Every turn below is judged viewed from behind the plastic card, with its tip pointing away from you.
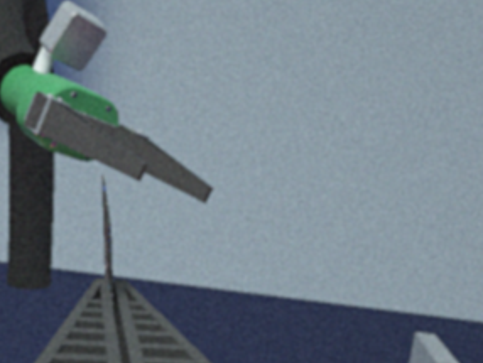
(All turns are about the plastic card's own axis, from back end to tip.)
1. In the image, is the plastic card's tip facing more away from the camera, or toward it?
Away

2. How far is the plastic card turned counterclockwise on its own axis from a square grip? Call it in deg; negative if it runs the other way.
5
